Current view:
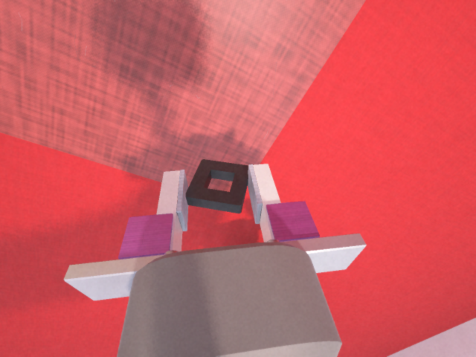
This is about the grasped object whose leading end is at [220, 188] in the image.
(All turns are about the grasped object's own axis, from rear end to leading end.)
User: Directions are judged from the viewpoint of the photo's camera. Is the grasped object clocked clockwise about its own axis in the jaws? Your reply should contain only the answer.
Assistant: yes
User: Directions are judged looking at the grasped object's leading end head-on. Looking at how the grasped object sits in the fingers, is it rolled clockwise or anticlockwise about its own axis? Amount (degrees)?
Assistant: 18 degrees anticlockwise
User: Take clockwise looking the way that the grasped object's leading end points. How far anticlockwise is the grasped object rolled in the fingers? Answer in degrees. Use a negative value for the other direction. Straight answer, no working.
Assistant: -18
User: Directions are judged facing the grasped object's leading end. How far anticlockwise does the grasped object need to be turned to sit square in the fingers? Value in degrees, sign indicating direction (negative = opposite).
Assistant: -18
